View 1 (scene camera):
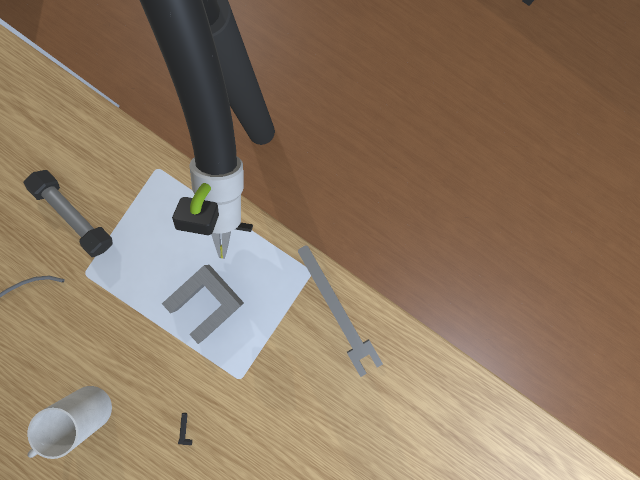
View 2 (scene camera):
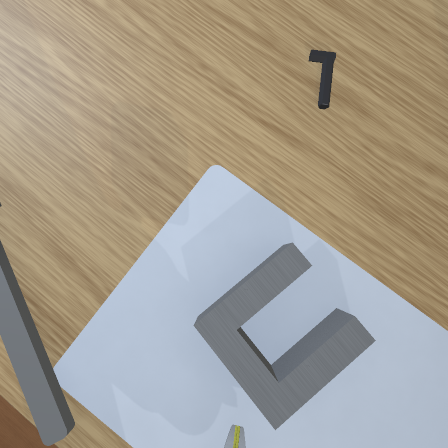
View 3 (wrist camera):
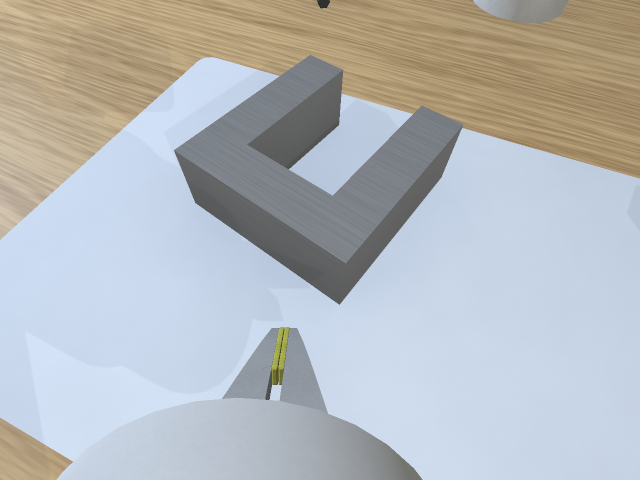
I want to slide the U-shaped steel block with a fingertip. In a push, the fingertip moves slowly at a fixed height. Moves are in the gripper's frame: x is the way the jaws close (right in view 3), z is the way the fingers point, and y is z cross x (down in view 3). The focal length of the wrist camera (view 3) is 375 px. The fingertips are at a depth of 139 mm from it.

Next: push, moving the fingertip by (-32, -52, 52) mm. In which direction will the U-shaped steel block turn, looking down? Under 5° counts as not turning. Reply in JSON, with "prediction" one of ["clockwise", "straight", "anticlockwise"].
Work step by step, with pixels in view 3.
The push goes from (284, 334) to (224, 184).
In view 3, it goes mostly up.
The center of mass is at (314, 174). Projected to the push's height, it's at (314, 185).
The push's line passes left of the center of mass.
Pushing up, left of the center of mass, turns it clockwise.
Answer: {"prediction": "clockwise"}
